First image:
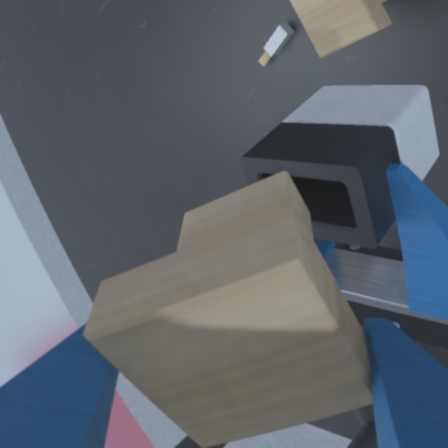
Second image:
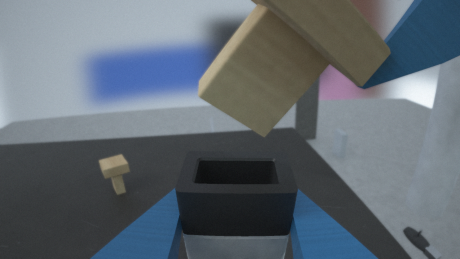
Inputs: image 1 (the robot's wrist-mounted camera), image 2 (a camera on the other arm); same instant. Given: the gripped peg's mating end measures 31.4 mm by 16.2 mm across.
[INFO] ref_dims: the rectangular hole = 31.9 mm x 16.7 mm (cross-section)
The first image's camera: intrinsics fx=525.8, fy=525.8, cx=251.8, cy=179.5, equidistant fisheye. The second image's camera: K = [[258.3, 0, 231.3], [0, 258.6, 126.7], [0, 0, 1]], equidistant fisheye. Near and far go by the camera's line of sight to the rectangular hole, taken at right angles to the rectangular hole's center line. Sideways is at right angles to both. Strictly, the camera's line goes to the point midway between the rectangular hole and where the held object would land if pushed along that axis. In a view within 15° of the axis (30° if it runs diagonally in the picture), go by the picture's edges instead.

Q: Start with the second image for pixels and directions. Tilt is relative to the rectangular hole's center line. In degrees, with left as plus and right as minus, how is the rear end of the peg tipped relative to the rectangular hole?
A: -37°
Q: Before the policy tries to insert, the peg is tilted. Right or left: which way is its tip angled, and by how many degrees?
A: Left, 37 degrees
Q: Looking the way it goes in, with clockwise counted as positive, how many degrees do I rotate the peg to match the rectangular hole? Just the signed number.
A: +8
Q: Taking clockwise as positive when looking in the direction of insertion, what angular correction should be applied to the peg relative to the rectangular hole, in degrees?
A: 8°
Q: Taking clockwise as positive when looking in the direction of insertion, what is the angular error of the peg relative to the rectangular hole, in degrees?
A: -8°
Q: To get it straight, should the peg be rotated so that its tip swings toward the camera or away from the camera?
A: Toward the camera
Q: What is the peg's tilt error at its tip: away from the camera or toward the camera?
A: The tip is off by 2° away from the camera.
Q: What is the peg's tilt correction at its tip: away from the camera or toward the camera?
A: The tip needs 2° toward the camera.
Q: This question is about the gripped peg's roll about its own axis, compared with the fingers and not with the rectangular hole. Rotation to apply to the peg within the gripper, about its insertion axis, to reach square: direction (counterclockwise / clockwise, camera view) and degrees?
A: clockwise, 29°
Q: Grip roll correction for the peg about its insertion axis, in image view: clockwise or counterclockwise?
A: clockwise
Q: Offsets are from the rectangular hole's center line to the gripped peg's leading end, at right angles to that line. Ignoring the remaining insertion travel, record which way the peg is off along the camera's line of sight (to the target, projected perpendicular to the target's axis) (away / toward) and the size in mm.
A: Away, 11 mm
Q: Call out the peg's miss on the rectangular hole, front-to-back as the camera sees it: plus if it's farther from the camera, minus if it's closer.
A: +11 mm
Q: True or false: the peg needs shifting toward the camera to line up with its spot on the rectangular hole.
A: True
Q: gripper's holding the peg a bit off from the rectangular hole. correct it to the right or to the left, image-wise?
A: to the right
